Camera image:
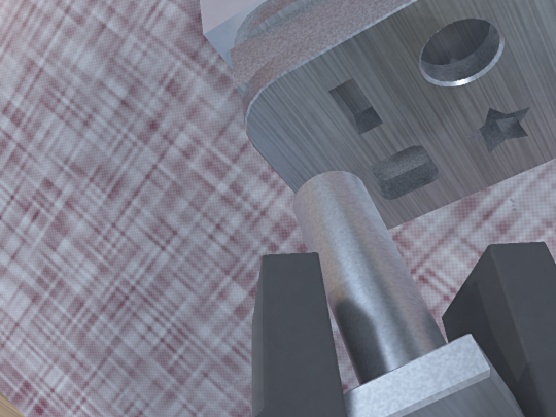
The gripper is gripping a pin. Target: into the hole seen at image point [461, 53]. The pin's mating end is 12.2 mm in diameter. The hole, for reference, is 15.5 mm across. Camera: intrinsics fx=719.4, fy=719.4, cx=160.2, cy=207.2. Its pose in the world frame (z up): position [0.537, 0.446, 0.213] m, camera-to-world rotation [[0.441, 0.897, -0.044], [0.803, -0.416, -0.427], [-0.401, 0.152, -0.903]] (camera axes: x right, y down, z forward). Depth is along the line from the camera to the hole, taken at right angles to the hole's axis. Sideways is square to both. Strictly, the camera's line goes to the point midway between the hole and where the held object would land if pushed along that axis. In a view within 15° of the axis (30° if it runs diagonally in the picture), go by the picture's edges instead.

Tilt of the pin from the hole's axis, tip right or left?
left
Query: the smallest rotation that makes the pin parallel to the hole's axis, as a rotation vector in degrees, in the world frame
[6, 4, -6]
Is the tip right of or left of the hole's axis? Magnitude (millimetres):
30.5 mm left
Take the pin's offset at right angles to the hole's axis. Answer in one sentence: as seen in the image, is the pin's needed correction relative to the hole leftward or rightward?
Its needed correction is rightward.
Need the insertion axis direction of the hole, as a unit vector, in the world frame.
[-0.70, 0.00, -0.71]
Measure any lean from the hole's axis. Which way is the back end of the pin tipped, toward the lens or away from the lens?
Toward the lens
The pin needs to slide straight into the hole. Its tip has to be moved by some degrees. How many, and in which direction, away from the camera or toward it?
5 degrees, toward the camera.
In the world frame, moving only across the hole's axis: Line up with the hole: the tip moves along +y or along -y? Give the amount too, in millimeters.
27.9 mm +y
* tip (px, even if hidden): [326, 194]
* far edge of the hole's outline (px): [468, 80]
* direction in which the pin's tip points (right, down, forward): [-0.10, -0.63, 0.77]
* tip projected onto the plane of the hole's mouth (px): [293, 58]
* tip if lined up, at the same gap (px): [530, 188]
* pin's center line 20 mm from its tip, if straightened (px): [350, 292]
